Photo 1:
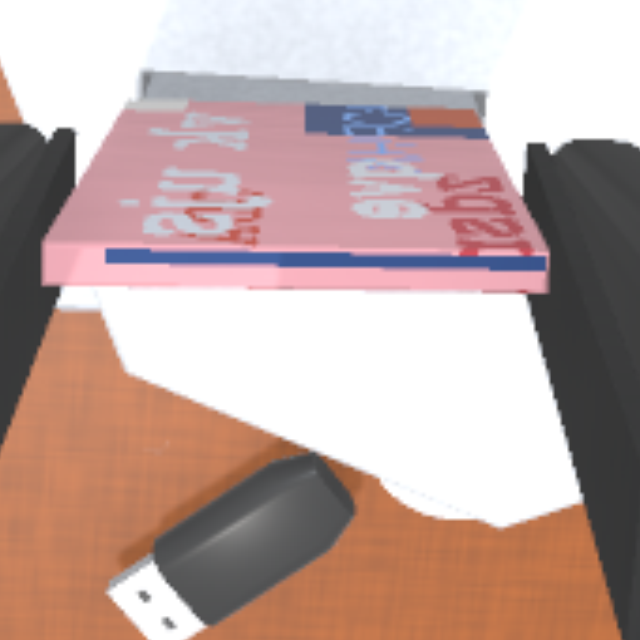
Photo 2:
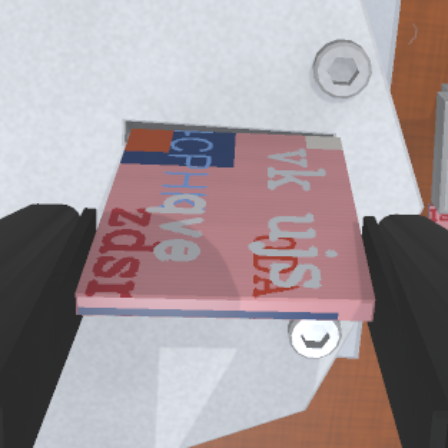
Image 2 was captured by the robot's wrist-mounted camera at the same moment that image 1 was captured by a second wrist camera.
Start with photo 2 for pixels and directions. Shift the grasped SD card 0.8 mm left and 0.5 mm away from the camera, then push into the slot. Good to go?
No. Swing the grasped SD card's rear end 7 deg toward the camera, pivoting on its leading end. Then make that move, and slide it straight in.
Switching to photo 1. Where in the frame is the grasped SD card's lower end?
[302, 118]
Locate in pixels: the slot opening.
[315, 102]
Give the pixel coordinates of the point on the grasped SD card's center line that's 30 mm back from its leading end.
[300, 256]
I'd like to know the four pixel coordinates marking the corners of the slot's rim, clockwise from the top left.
[140, 73], [487, 94], [483, 129], [139, 109]
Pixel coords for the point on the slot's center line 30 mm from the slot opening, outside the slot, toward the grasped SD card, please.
[310, 301]
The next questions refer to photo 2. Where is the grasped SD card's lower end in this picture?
[236, 140]
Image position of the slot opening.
[230, 139]
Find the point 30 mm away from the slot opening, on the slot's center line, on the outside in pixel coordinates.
[222, 249]
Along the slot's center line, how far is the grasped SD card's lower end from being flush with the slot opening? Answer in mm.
1.9 mm
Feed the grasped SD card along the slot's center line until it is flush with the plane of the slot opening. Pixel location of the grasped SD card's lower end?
[237, 135]
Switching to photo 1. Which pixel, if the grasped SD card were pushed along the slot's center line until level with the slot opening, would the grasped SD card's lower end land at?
[303, 108]
